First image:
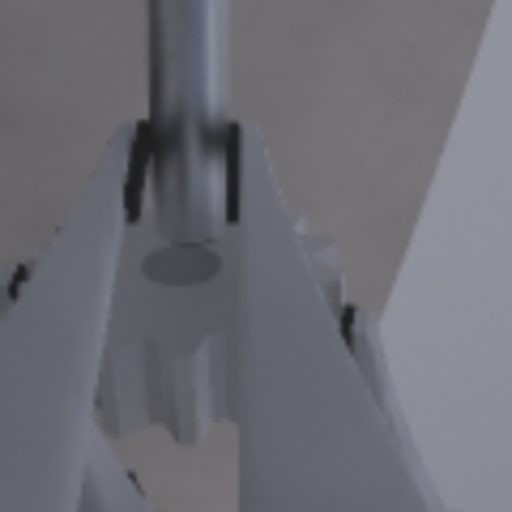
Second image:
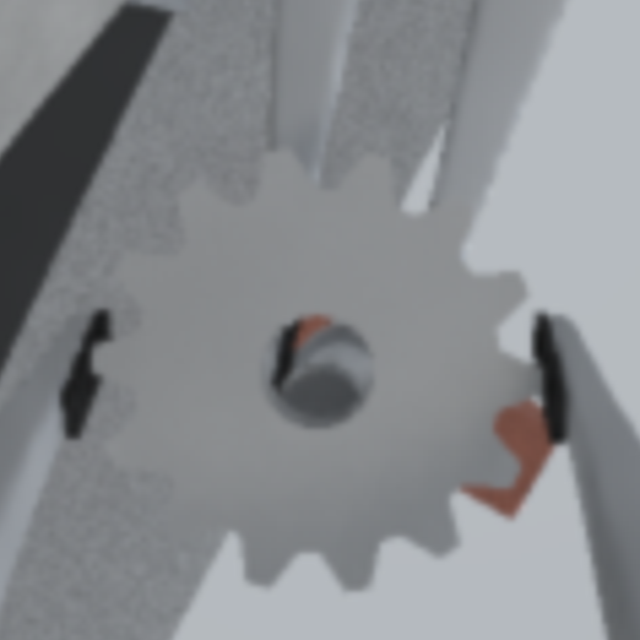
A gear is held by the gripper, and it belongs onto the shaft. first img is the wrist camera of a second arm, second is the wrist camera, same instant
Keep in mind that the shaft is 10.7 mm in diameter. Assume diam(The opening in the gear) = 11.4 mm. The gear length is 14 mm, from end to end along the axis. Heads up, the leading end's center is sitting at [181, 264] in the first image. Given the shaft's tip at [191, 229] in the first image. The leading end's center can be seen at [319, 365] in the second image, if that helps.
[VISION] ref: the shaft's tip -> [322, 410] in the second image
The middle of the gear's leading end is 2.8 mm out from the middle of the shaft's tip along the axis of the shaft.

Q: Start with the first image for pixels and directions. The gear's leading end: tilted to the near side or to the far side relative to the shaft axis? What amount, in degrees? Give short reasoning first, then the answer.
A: Leading end at [181, 264]
10 mm back along its center line: [185, 324]
If it were straight, that would be at [183, 324]
The difference has a component of 0.6 px to the near side
At about 3.87 px/mm, that's 0.6 / 3.87 = 0.2 mm
Its rear end leans asin(0.2 / 10) = 1° that way, so its leading end points to the far side
So: 1 degree to the far side
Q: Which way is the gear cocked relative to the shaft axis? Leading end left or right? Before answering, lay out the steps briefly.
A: Leading end at [181, 264]
10 mm back along its center line: [185, 324]
If it were straight, that would be at [183, 324]
The difference has a component of 2.1 px right
At about 7.02 px/mm, that's 2.1 / 7.02 = 0.3 mm
Its rear end leans asin(0.3 / 10) = 2° that way, so its leading end points left
So: left
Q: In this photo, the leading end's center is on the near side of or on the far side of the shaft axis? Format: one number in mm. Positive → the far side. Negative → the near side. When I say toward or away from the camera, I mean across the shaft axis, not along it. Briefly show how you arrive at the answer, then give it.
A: Leading end at [181, 264], shaft at [191, 229]
Gap along the axis ≈ 2.8 mm
Pushed straight on, it lands at [180, 247]
Its miss has a component of 17.5 px to the near side
Scale that way ≈ 3.51 px/mm
Offset = 17.5 / 3.51 = 5.0 mm
So: -5.0
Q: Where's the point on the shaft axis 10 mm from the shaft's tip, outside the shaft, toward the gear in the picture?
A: [192, 288]
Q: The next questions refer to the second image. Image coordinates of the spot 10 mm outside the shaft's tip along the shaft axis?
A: [317, 418]
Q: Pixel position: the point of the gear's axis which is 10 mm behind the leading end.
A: [318, 370]
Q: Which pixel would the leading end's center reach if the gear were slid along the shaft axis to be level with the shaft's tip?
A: [321, 364]
